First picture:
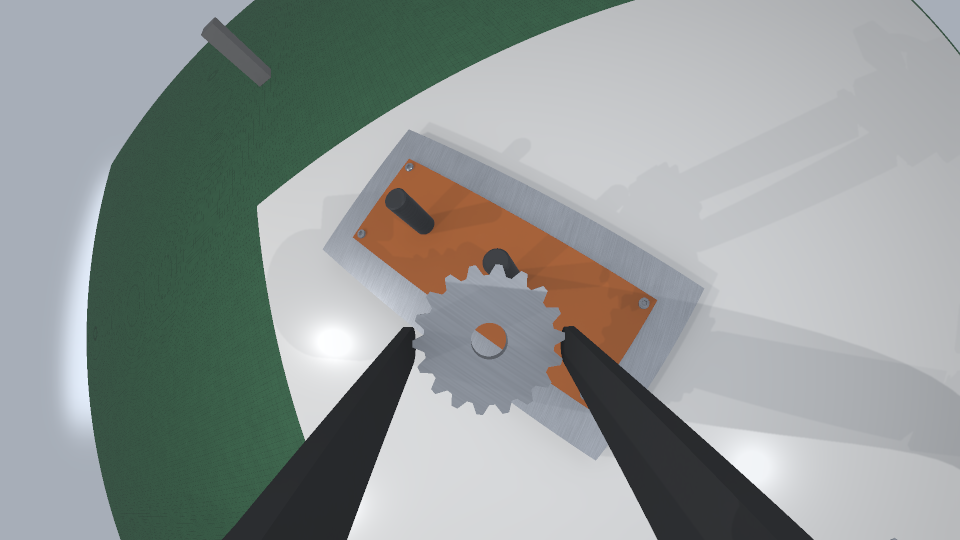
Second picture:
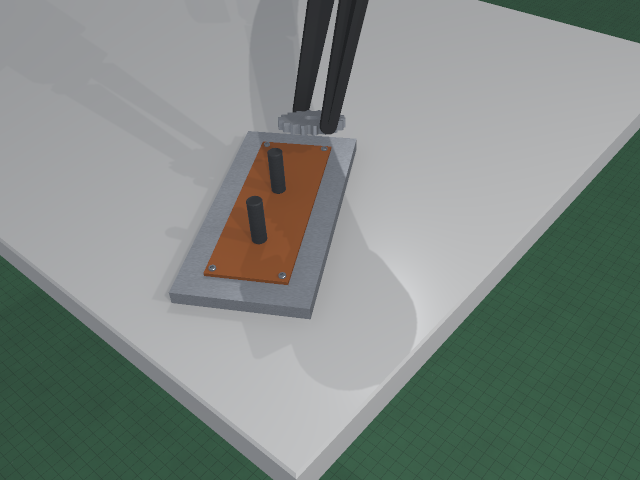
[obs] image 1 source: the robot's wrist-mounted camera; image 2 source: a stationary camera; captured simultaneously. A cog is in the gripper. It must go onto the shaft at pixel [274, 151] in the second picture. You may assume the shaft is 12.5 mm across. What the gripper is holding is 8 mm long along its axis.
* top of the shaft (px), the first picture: (495, 261)
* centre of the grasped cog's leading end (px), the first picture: (488, 339)
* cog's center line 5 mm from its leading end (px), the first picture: (489, 340)
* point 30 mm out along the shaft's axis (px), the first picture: (477, 238)
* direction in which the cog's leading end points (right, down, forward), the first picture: [0.00, 0.10, 0.99]
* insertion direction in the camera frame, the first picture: [0.27, 0.25, 0.93]
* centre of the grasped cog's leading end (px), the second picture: (311, 126)
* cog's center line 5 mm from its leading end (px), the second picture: (311, 120)
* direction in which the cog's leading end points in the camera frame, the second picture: [0.01, 0.92, 0.40]
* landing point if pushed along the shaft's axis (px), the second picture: (312, 140)
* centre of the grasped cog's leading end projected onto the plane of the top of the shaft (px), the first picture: (496, 341)

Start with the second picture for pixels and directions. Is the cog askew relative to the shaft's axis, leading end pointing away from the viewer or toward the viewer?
toward

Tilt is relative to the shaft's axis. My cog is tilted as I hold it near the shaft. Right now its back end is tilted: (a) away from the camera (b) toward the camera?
a

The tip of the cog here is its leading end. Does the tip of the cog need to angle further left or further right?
Further right

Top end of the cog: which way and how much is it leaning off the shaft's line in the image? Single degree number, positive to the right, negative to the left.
3°

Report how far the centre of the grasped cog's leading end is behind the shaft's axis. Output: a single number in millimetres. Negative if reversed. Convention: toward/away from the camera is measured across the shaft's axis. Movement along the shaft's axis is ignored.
11.8

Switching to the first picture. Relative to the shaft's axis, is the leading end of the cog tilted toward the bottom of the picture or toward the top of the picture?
up
